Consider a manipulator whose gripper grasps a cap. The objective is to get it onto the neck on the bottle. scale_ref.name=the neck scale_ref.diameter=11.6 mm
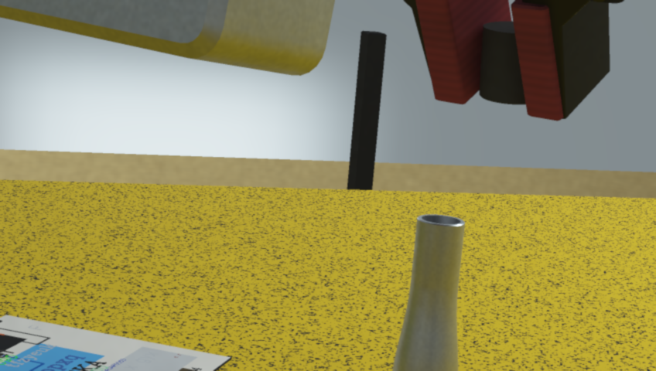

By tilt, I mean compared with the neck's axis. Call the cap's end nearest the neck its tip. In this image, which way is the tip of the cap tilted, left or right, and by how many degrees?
Right, 2.6 degrees

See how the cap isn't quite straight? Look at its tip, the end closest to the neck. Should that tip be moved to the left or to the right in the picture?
Left

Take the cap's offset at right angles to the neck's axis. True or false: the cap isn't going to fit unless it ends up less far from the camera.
False

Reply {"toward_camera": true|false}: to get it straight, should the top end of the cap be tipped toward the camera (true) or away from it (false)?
{"toward_camera": false}

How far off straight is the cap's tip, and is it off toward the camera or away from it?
6.7°, away from the camera

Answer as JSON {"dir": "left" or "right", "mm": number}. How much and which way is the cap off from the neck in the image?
{"dir": "right", "mm": 13.8}
